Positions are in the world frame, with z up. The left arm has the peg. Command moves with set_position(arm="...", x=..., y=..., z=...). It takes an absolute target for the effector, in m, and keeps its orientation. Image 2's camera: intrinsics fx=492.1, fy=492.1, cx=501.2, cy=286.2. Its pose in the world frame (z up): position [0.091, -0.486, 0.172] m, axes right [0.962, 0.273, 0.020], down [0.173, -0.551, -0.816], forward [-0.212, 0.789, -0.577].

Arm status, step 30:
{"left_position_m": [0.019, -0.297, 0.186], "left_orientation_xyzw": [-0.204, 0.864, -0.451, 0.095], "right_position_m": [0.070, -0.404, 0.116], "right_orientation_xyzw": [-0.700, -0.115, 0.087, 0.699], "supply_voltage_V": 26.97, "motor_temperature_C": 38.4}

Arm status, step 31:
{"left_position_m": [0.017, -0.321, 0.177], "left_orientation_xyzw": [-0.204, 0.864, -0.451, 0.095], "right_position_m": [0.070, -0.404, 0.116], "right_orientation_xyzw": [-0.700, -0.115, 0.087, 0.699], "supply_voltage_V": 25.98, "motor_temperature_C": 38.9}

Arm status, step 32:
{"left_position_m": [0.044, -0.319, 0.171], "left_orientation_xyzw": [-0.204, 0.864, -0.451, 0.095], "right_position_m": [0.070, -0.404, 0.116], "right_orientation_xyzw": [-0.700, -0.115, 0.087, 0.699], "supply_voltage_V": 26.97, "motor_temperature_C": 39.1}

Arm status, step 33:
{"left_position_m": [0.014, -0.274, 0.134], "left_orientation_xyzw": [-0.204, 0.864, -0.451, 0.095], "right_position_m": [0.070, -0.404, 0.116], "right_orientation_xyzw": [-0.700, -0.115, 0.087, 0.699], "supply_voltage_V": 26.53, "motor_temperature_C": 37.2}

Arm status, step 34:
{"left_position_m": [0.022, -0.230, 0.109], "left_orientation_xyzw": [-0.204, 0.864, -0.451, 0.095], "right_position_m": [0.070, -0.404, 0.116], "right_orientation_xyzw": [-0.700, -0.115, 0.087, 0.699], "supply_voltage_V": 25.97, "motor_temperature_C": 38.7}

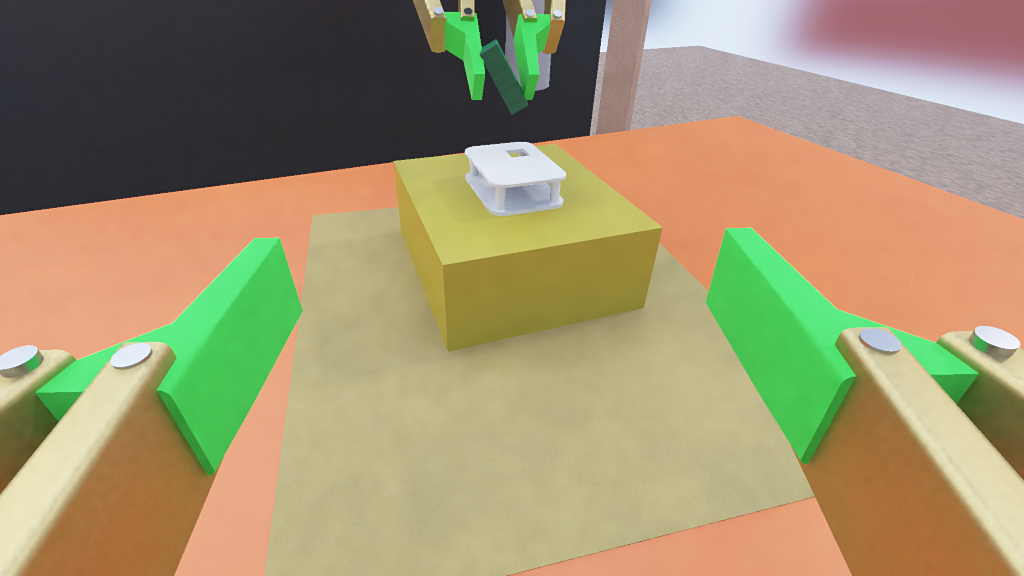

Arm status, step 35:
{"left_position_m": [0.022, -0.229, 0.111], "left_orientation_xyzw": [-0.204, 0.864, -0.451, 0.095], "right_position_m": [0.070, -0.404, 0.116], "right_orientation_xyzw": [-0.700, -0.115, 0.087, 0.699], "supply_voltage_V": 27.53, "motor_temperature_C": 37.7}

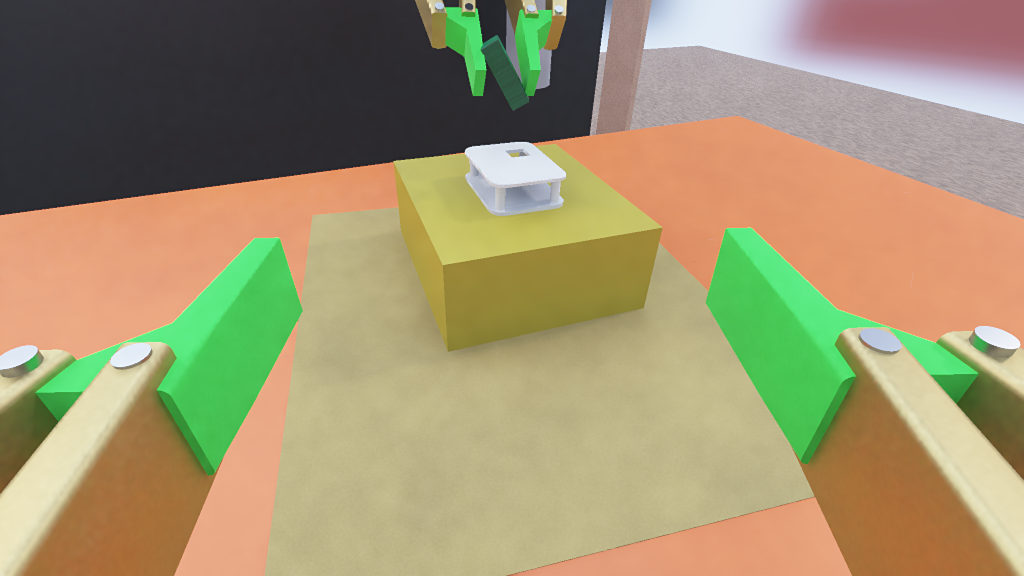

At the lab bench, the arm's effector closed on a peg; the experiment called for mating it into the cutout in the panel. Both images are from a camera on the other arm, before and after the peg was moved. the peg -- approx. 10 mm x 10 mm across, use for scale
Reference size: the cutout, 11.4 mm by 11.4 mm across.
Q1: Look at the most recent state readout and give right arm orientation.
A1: [-0.700, -0.115, 0.087, 0.699]

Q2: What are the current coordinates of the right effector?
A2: [0.070, -0.404, 0.116]

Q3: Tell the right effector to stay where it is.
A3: set_position(arm="right", x=0.070, y=-0.404, z=0.116)
